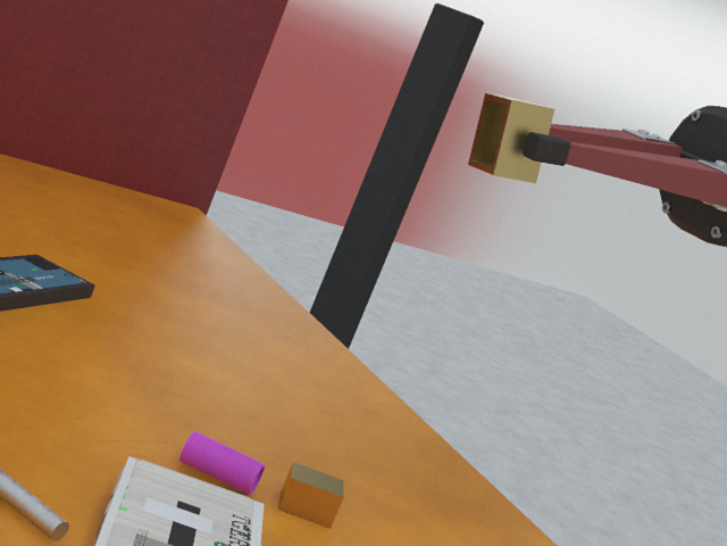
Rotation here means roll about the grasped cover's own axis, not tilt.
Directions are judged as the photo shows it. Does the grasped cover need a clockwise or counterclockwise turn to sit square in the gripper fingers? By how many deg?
clockwise, 5 degrees
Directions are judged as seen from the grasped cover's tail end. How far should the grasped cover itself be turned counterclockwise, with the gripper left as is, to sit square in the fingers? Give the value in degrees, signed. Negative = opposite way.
5
